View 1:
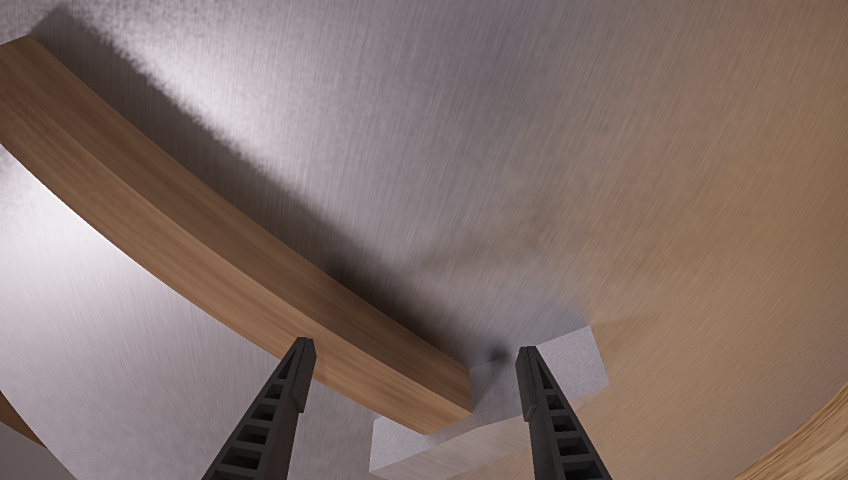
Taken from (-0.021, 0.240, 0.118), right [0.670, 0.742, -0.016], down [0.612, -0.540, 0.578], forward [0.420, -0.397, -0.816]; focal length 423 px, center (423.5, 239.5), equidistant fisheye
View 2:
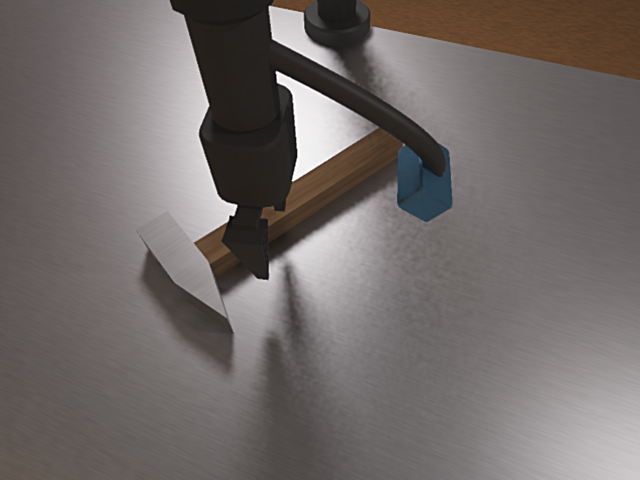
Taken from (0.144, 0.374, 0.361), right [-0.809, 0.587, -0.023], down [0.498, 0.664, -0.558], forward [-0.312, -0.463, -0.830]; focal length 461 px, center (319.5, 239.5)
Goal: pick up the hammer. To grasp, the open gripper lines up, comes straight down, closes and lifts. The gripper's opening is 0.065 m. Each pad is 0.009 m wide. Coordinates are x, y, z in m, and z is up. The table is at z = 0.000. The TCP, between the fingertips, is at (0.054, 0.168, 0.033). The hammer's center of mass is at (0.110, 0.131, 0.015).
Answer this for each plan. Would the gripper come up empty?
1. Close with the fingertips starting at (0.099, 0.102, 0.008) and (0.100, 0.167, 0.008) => No
